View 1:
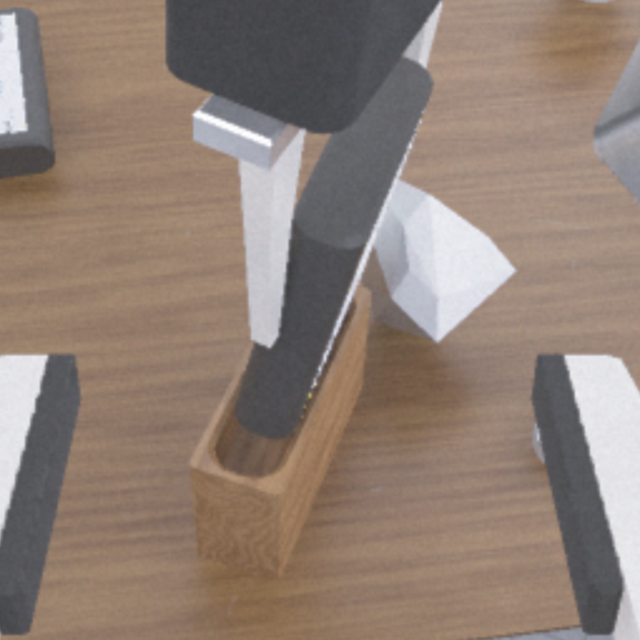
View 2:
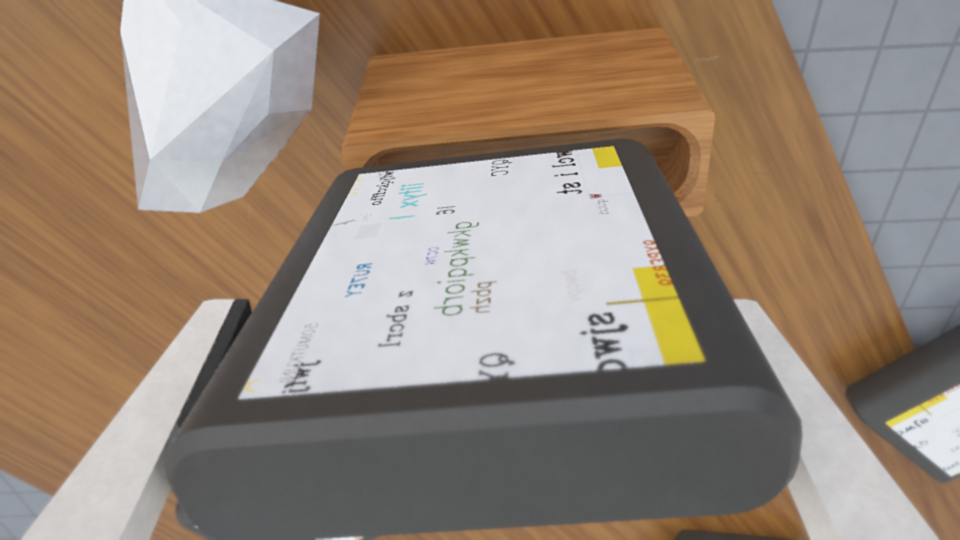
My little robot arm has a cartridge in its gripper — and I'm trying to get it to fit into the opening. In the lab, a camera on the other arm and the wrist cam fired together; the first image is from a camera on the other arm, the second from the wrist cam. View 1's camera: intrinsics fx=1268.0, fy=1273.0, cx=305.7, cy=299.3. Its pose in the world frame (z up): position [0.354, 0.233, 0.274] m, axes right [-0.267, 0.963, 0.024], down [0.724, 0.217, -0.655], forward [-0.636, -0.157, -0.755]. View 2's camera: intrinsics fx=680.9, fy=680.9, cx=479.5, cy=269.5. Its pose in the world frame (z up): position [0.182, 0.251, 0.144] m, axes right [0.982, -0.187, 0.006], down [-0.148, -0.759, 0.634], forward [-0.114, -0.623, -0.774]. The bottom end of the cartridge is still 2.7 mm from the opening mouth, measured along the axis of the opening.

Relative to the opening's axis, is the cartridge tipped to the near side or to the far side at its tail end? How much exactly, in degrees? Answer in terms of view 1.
near side, 2 deg
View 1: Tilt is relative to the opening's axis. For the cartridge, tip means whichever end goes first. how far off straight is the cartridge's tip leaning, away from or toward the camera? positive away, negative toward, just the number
+2°
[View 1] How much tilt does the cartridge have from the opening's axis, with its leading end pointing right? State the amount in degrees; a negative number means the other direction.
-11
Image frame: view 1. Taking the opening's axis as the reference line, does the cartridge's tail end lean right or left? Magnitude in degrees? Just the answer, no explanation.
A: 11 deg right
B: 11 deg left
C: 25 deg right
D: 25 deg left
A
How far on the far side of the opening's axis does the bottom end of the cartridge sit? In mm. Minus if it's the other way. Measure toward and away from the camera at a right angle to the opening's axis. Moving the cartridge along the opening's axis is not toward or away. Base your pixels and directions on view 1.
6.3
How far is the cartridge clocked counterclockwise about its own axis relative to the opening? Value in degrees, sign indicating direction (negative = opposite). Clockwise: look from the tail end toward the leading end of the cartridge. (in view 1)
2
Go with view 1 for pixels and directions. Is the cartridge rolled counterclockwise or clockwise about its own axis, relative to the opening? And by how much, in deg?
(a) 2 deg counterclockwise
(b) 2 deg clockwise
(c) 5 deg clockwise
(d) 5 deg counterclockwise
a
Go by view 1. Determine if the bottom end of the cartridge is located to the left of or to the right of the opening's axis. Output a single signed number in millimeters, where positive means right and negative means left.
2.7
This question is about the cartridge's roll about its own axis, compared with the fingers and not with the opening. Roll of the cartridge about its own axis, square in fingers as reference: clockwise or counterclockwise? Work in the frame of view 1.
counterclockwise
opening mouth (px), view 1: [285, 372]
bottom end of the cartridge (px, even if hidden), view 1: [297, 344]
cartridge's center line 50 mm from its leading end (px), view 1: [347, 203]
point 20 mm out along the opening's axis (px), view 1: [286, 317]
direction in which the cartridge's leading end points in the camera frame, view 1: [-0.21, 0.61, 0.77]
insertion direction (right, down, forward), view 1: [-0.02, 0.65, 0.76]
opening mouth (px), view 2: [528, 181]
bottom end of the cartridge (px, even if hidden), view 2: [490, 190]
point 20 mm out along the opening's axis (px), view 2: [536, 249]
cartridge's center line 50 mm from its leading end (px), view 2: [480, 358]
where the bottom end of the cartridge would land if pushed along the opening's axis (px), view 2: [490, 182]
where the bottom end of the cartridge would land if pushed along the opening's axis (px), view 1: [297, 351]
